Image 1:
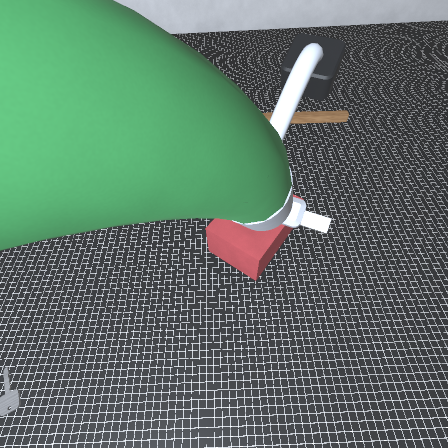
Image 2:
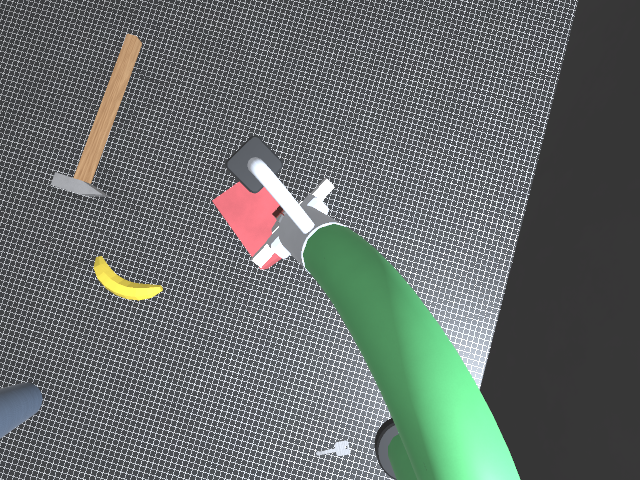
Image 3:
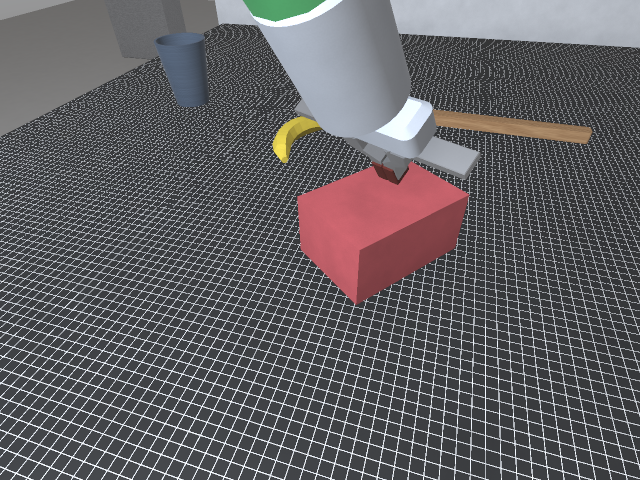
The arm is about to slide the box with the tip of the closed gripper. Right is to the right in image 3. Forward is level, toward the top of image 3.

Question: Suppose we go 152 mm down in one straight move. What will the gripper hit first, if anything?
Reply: The box
